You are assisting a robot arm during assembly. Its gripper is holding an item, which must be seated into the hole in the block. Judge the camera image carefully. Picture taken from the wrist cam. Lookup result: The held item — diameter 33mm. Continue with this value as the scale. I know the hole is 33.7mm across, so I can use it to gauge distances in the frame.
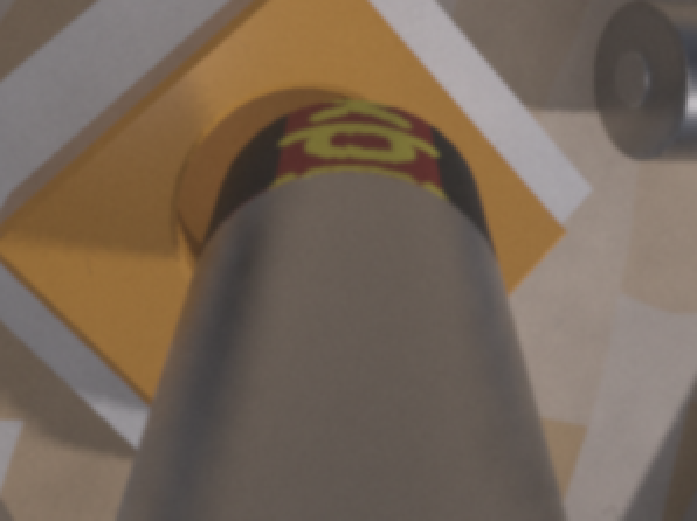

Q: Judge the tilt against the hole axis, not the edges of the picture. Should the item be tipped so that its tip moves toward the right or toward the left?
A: Its tip should move toward the left.

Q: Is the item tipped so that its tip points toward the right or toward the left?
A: Its tip points toward the right.

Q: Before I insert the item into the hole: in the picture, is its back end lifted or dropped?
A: Dropped

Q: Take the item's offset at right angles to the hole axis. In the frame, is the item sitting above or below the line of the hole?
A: Above

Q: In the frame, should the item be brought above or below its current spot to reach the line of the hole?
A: Below

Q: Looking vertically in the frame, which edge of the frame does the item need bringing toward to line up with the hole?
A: The bottom edge

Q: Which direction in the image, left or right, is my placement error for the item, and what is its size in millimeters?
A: Right, 3 mm

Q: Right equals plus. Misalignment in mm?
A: 3 mm
